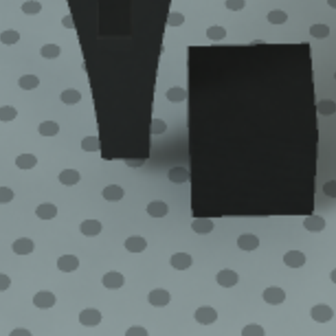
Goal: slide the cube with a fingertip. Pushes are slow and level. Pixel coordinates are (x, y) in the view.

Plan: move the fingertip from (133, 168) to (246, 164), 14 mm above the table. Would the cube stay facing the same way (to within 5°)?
No
